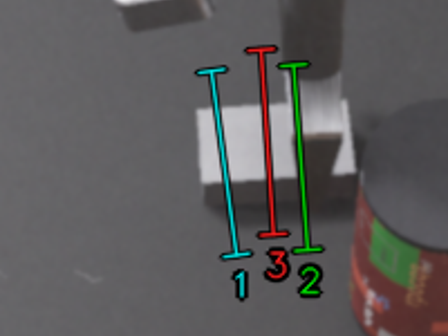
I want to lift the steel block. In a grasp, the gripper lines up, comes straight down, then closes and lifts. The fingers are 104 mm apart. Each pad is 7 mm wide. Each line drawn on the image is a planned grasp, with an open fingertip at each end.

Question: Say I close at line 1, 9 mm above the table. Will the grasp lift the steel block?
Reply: Yes.
